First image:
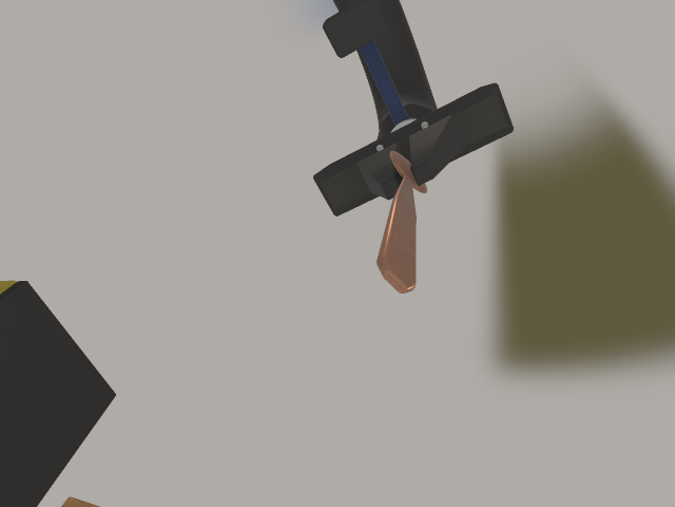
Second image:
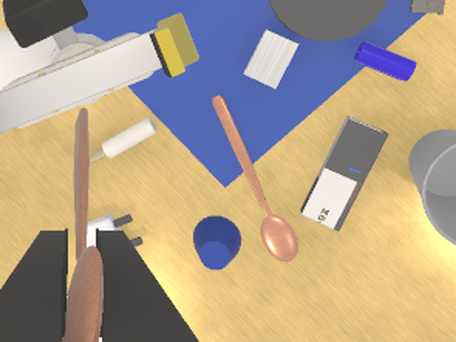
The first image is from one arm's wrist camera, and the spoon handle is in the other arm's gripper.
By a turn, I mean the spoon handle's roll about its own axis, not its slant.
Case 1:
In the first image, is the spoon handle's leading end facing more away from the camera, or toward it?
Toward
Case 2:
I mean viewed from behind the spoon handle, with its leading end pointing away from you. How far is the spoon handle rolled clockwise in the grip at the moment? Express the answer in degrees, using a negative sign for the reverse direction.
17.4
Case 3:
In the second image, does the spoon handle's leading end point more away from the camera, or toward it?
Away
